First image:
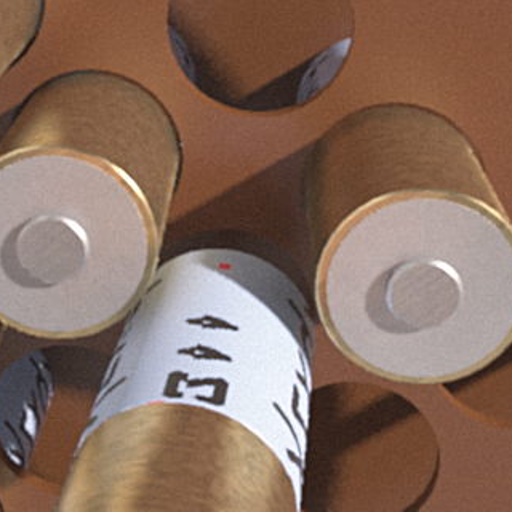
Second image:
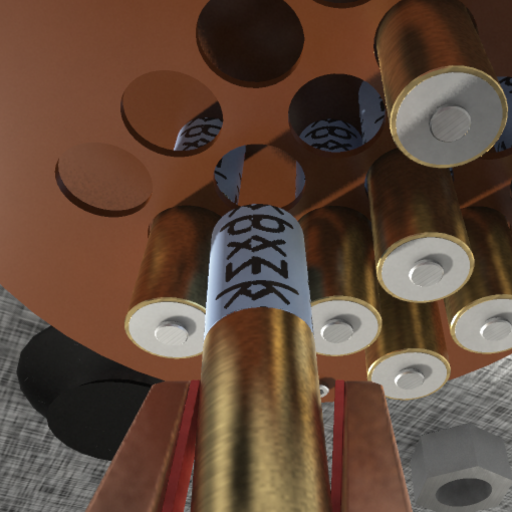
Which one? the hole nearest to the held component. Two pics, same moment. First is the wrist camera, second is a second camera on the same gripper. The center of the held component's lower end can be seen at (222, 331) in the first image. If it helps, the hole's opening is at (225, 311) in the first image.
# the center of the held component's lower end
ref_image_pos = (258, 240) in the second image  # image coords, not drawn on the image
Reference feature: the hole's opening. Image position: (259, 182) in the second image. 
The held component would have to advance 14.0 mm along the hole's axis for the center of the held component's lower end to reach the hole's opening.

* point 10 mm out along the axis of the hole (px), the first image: (222, 350)
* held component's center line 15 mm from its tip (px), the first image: (203, 410)
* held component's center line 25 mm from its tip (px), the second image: (259, 329)
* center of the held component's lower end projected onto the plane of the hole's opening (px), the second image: (262, 196)
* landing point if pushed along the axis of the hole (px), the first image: (226, 278)
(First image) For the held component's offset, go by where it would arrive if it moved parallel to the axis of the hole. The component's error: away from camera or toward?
Toward the camera.
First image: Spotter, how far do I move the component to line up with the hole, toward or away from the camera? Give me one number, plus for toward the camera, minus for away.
-4.0 mm
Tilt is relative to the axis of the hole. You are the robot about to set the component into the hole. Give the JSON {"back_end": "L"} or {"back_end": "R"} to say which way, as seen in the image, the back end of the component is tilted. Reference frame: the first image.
{"back_end": "L"}
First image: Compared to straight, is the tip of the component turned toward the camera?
Yes
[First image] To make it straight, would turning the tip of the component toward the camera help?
No
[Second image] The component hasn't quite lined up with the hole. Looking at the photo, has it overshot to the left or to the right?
It has overshot to the right.
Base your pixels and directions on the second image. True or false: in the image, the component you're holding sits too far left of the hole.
False
